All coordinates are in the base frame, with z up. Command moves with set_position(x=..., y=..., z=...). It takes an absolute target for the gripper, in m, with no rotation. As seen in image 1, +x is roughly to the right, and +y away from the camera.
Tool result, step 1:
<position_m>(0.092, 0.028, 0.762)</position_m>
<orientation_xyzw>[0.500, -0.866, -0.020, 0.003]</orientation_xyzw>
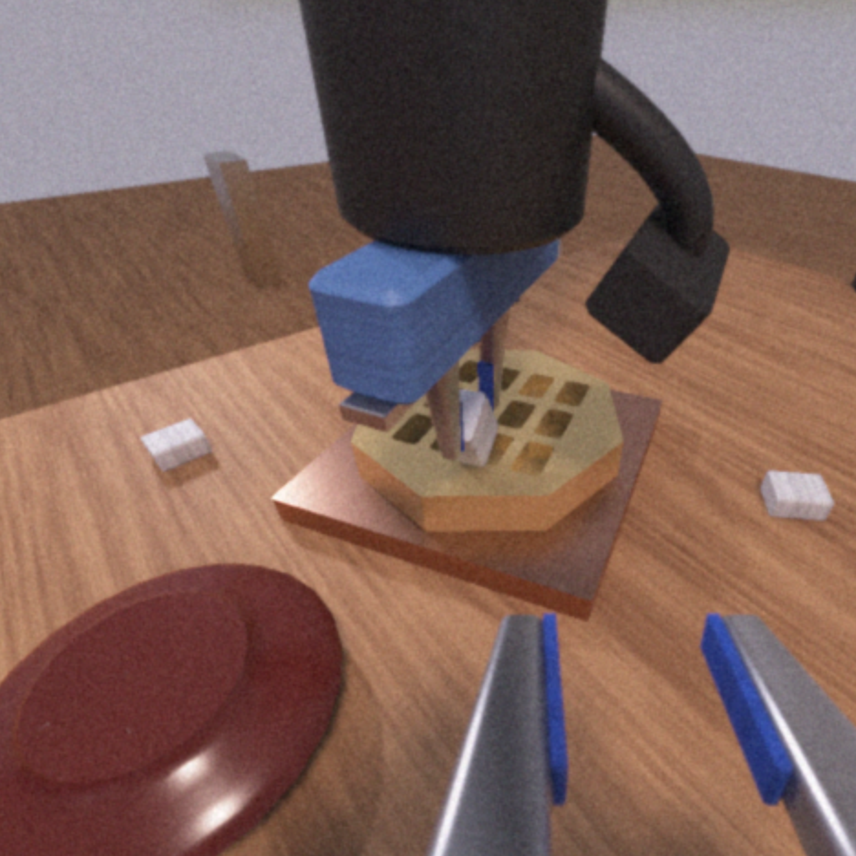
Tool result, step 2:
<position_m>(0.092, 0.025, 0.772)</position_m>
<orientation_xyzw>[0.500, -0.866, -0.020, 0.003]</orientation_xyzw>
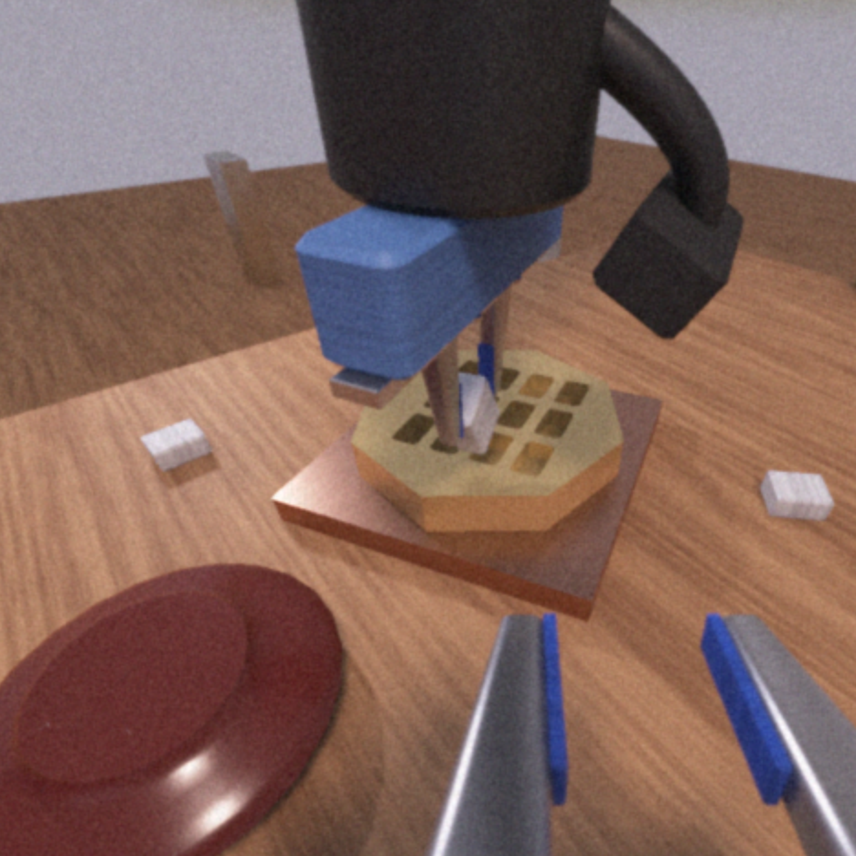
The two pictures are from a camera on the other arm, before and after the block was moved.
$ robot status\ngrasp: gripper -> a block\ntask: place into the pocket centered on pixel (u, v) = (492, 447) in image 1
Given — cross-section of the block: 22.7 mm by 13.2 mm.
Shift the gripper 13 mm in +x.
set_position(x=0.105, y=0.025, z=0.772)
